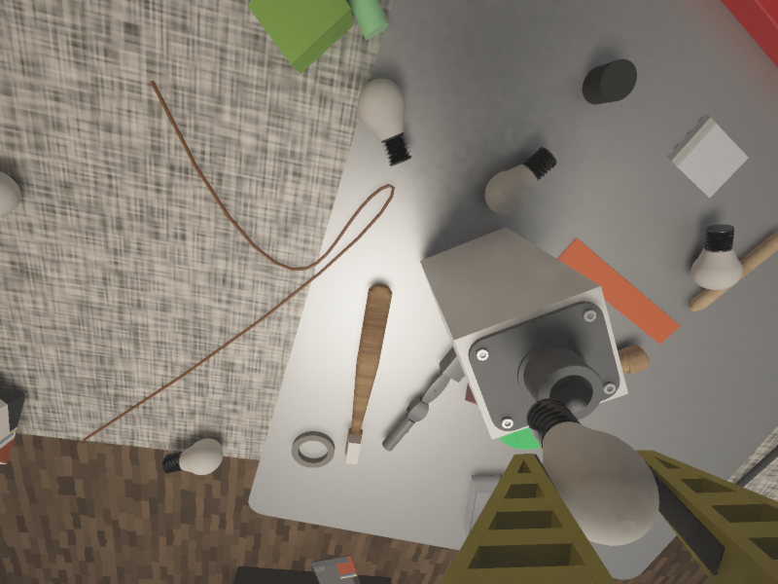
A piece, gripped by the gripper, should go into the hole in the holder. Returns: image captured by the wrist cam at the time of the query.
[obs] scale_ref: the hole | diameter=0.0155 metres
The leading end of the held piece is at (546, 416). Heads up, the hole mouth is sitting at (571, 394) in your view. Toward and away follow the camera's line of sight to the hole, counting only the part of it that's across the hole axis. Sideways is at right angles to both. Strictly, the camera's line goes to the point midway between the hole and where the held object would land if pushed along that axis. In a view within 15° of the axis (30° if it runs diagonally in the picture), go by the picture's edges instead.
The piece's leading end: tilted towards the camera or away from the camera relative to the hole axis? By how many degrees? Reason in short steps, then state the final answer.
Leading end at (546, 416)
30 mm back along its center line: (596, 484)
If it were straight, that would be at (597, 487)
The difference has a component of 3.5 px towards the camera
At about 3.27 px/mm, that's 3.5 / 3.27 = 1.1 mm
Its tail end leans asin(1.1 / 30) = 2° that way, so its leading end points away from the camera
=> Away, 2°
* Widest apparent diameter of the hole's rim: 45 px
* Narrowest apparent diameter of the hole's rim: 37 px
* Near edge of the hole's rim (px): (559, 379)
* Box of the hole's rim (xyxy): [549, 374, 592, 413]
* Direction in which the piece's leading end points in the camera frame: [0.01, -0.23, 0.97]
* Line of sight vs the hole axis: 40°
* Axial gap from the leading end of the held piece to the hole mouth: 10.8 mm
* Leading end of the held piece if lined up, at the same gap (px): (587, 412)
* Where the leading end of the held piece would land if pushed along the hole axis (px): (533, 398)
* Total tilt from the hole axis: 2°
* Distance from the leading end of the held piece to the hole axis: 13.2 mm
